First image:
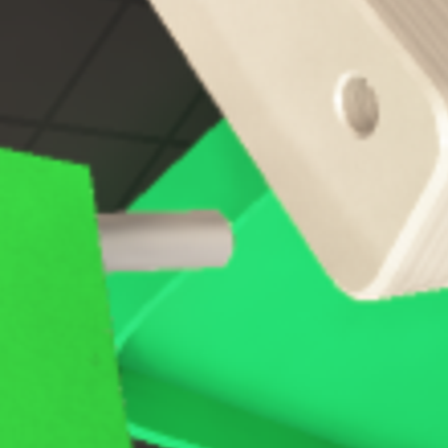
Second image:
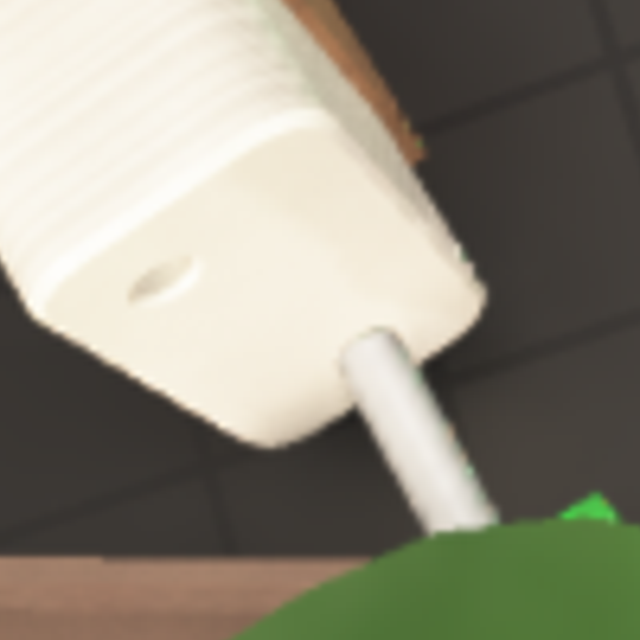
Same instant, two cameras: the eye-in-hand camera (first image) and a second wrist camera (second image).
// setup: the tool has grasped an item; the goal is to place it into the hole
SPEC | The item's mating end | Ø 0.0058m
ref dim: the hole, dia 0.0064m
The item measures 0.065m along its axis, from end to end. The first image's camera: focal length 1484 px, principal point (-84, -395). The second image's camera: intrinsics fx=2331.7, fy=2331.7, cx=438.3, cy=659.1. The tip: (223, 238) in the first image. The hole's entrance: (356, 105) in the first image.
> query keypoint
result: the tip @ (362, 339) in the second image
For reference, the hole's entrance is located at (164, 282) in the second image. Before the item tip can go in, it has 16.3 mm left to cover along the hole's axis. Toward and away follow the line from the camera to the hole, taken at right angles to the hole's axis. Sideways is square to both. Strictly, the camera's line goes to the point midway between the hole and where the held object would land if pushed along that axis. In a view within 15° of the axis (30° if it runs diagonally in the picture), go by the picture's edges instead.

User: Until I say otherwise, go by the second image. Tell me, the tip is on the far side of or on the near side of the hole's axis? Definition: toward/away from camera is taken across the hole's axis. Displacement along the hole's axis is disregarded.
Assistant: near side
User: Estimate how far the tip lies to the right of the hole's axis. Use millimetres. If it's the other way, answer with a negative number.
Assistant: 12.0
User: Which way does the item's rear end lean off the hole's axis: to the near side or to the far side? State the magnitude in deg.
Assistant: far side, 3 deg
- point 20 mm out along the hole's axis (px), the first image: (211, 119)
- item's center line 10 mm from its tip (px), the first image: (146, 241)
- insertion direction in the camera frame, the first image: [0.91, 0.06, 0.41]
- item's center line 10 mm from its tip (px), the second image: (418, 443)
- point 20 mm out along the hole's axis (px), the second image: (275, 471)
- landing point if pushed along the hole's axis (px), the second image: (267, 181)
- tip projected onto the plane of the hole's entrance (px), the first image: (340, 222)
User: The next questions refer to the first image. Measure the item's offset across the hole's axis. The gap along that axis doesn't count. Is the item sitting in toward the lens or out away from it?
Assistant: out
